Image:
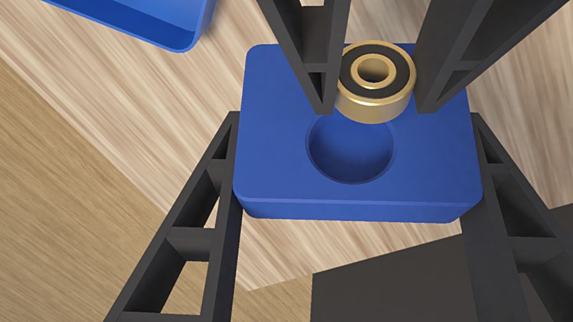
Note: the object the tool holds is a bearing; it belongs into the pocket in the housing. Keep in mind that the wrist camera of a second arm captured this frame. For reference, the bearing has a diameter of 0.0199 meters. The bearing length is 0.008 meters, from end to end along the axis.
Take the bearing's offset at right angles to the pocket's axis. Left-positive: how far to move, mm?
2 mm

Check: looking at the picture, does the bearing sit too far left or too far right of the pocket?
Too far right

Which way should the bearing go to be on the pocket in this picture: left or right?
left

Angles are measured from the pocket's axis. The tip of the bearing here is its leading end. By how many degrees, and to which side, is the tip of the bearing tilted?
2° to the right

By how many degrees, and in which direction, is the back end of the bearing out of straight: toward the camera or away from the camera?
4°, away from the camera

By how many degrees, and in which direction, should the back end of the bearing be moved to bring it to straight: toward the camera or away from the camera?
4°, toward the camera

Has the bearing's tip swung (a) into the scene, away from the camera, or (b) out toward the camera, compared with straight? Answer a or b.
b

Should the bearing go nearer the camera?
Yes
